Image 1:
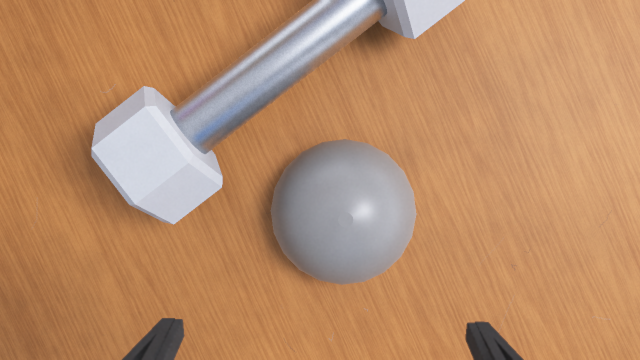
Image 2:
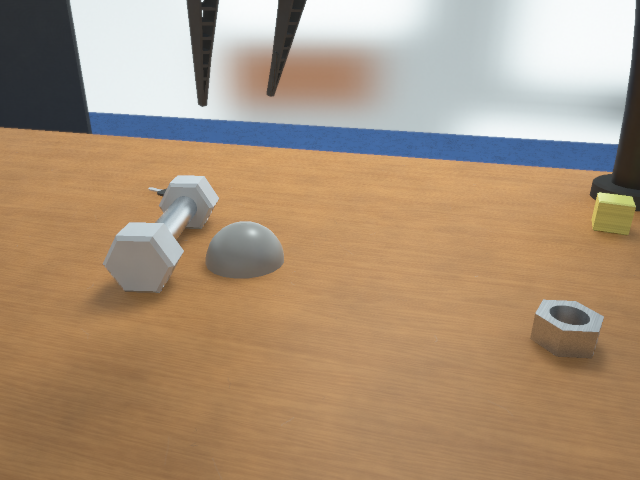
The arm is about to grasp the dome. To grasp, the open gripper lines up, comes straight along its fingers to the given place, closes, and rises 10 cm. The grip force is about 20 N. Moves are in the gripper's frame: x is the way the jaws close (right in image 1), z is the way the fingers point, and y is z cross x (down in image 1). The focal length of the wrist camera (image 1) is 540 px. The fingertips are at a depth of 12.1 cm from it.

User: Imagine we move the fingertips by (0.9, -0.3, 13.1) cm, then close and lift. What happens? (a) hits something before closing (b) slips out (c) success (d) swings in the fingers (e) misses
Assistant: b

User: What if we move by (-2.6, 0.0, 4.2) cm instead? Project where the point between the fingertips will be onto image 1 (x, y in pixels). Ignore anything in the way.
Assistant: (237, 247)

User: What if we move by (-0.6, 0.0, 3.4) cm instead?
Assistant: (304, 261)

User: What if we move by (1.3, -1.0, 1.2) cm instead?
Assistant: (379, 267)

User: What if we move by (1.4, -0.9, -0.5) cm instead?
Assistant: (390, 304)

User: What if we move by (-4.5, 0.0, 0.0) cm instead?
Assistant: (122, 326)

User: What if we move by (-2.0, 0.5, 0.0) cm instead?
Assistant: (234, 346)
